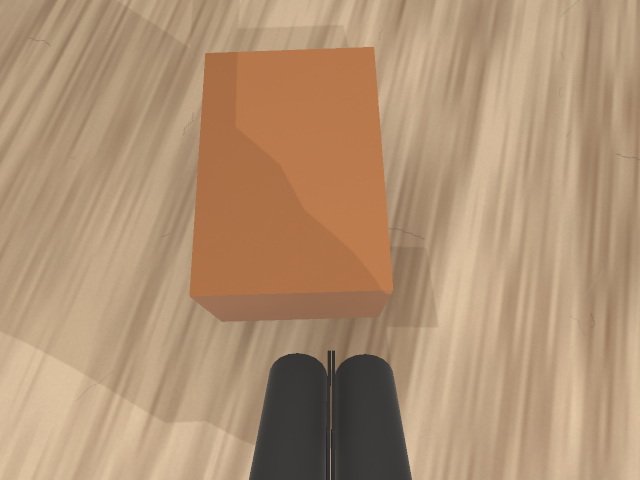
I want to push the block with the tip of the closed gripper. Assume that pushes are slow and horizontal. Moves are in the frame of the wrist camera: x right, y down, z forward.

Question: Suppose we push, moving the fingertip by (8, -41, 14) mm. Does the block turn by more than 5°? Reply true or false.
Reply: true
